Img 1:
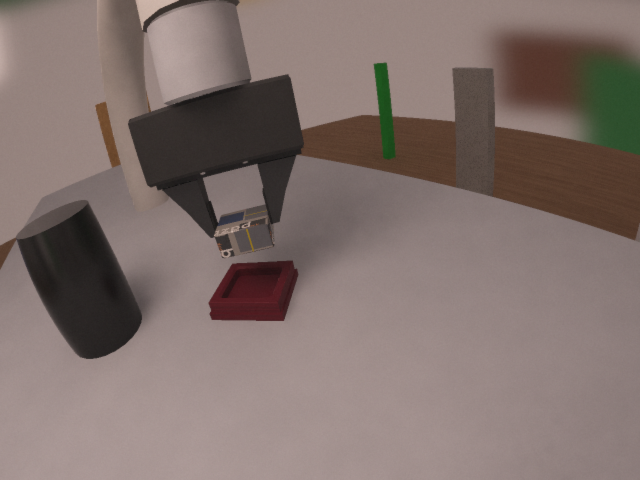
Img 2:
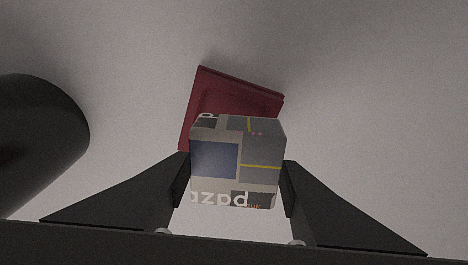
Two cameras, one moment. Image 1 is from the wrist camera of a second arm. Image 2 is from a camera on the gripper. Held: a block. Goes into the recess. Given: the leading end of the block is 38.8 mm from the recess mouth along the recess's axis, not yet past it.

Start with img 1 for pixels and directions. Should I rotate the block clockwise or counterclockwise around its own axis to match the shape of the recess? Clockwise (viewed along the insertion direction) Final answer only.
Clockwise
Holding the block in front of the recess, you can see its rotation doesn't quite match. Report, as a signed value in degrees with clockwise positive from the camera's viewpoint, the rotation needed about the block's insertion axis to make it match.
+15 degrees
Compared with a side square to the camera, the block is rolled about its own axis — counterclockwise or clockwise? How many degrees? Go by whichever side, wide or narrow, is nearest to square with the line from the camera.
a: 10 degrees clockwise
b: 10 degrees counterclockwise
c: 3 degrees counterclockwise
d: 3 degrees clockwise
a
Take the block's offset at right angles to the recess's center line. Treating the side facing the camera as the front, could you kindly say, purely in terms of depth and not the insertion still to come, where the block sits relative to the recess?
Behind it
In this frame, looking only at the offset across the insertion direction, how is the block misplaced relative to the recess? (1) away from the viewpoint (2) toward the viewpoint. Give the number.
1
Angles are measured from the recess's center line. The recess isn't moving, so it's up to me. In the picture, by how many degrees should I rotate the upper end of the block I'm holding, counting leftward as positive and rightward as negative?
-2°
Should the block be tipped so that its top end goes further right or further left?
right
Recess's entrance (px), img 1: (252, 280)
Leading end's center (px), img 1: (249, 241)
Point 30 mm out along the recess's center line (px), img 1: (244, 252)
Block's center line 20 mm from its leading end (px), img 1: (243, 220)
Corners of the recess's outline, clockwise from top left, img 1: (236, 267), (282, 265), (270, 296), (219, 296)
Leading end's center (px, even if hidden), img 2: (236, 150)
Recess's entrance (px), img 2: (227, 127)
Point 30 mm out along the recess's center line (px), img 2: (225, 146)
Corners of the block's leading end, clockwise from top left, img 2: (199, 113), (279, 119), (268, 183), (199, 178)
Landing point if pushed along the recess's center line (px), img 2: (236, 125)
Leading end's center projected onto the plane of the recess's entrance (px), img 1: (259, 277)
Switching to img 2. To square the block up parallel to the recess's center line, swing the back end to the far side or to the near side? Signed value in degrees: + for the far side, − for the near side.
1
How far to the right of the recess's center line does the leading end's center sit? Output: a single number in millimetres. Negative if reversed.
7
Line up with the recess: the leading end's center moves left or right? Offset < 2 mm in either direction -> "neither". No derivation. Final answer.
Left
